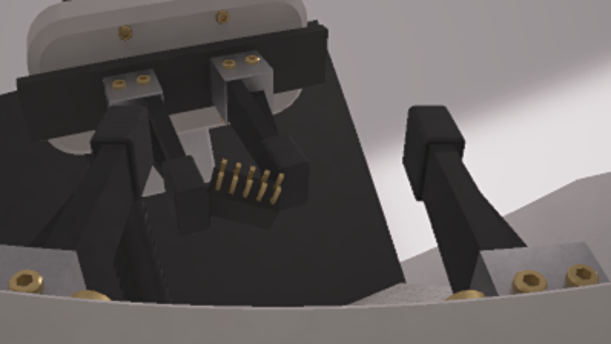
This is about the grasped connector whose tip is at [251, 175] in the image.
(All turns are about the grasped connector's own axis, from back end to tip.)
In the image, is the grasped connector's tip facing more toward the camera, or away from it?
Toward

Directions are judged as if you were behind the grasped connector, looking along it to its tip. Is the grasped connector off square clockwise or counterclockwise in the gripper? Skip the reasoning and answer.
Counterclockwise
